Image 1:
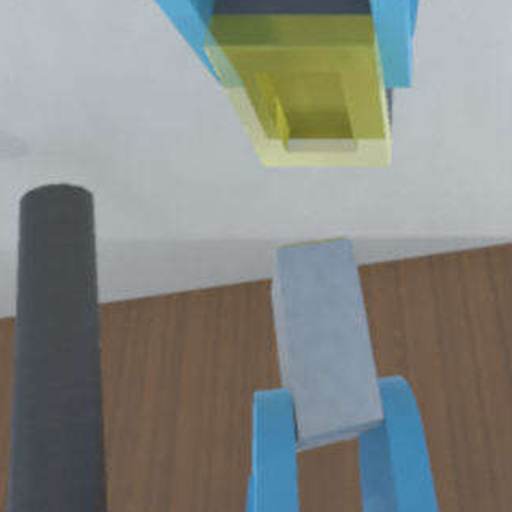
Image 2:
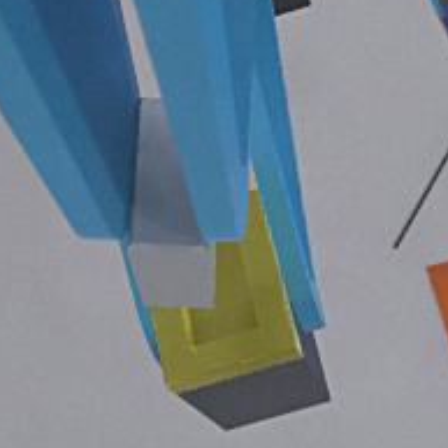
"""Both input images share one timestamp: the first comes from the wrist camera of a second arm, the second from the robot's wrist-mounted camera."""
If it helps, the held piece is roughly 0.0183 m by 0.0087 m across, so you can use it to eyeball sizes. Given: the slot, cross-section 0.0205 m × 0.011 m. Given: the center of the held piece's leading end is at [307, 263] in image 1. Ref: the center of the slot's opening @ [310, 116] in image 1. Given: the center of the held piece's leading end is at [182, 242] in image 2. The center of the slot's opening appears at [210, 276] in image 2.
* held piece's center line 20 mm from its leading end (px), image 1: [331, 430]
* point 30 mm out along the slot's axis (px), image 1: [282, 332]
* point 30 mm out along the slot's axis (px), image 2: [144, 191]
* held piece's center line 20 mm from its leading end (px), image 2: [172, 175]
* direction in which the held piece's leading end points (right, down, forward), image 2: [-0.08, 0.29, 0.95]
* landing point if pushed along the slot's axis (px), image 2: [222, 293]
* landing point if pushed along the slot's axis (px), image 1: [322, 129]
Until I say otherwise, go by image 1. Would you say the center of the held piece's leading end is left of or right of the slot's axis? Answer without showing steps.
right
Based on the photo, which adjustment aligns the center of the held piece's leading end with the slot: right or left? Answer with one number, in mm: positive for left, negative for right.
2.0
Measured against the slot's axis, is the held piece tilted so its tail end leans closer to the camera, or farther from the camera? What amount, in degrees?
farther, 2 deg
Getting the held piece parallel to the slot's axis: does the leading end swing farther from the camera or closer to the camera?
farther
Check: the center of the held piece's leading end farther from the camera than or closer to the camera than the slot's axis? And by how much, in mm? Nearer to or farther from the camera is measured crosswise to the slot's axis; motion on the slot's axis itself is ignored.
farther, 3.0 mm
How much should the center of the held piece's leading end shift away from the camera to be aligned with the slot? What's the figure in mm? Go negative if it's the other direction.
-3.0
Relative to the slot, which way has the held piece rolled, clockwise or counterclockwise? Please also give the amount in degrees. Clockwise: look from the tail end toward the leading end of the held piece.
clockwise, 14 deg
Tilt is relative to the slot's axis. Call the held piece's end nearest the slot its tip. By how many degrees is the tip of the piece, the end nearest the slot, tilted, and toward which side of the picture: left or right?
14° to the left
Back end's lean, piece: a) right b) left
a
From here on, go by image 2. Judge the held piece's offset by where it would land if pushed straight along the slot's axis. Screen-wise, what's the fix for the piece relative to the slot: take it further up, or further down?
Take it further up on the screen.
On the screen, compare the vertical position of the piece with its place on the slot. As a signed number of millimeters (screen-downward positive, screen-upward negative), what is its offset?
+2.9 mm
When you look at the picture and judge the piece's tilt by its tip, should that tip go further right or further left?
The tip should go further right.
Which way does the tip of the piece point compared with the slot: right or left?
Left
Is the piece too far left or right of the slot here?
right
